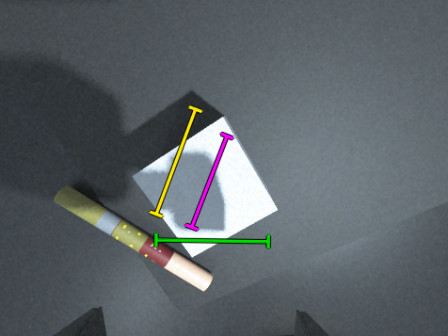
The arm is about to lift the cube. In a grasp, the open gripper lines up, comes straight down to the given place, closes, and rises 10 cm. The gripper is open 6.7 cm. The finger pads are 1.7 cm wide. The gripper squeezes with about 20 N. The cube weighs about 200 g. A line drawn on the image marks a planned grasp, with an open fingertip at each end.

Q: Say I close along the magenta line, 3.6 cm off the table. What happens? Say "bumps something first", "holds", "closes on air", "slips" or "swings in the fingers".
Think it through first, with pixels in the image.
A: Open fingertips: (191, 227) and (226, 136)
Way in: a finger hits the cube at (212, 133).
Answer: bumps something first
